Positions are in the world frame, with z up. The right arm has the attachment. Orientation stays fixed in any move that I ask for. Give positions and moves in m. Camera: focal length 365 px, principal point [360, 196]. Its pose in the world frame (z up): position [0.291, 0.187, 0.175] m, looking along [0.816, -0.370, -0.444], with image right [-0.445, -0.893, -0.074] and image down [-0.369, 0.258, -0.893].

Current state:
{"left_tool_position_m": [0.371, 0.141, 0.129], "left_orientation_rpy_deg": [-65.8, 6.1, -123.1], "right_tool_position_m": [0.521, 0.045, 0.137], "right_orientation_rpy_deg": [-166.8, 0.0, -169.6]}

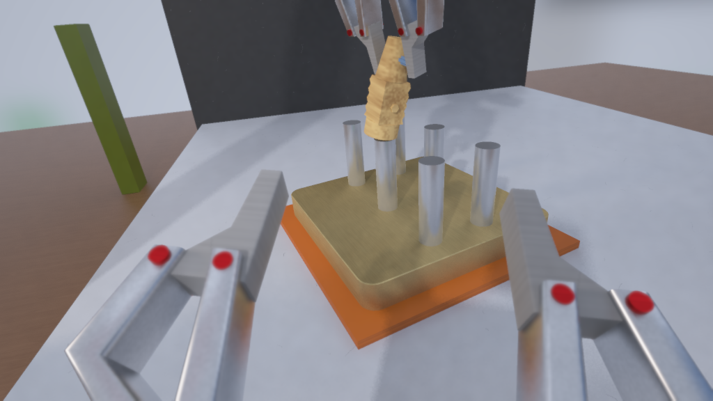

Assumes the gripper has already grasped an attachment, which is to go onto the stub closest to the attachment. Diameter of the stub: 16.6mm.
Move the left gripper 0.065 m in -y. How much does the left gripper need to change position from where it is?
[0.000, -0.065, 0.000]
